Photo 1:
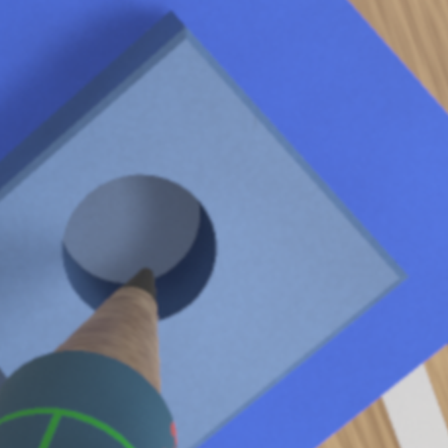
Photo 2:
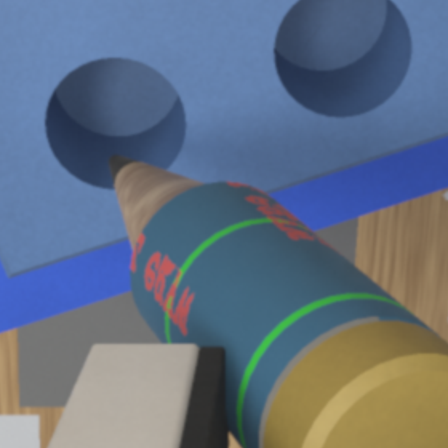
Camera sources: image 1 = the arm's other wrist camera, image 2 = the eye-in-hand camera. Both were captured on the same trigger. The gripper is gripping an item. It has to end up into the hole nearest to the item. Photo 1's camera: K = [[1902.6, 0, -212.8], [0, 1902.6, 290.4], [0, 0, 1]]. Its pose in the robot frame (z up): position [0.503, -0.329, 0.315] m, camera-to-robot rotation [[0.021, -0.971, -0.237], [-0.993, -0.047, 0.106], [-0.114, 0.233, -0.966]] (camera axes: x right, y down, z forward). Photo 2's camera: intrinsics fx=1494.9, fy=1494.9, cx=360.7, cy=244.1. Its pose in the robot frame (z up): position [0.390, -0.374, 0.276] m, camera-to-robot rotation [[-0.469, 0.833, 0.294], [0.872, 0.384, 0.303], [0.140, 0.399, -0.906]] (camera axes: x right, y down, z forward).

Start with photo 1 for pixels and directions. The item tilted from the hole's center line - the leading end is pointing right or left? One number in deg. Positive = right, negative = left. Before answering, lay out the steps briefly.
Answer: Leading end at (146, 274)
30 mm back along its center line: (102, 384)
If it were straight, that would be at (166, 340)
The difference has a component of 60.9 px left
At about 9.77 px/mm, that's 60.9 / 9.77 = 6.2 mm
Its rear end leans asin(6.2 / 30) = 12° that way, so its leading end points right
Answer: 12

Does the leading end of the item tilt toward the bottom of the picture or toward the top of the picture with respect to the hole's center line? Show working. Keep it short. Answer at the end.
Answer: Leading end at (146, 274)
30 mm back along its center line: (102, 384)
If it were straight, that would be at (166, 340)
The difference has a component of 48.7 px toward the bottom of the picture
At about 9.29 px/mm, that's 48.7 / 9.29 = 5.2 mm
Its rear end leans asin(5.2 / 30) = 10° that way, so its leading end points toward the top of the picture
Answer: Up
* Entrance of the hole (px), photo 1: (139, 249)
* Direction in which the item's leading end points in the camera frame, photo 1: [0.32, -0.39, 0.87]
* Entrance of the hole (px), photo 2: (116, 124)
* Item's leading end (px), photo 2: (115, 161)
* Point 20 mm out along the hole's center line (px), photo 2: (114, 176)
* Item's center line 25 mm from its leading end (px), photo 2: (170, 219)
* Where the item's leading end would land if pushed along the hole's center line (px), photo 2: (116, 125)
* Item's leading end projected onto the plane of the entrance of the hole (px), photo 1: (138, 249)

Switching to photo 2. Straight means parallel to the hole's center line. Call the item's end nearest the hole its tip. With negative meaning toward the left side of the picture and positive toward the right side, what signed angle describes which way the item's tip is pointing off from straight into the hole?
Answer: -15°

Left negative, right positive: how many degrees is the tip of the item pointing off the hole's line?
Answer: -15°
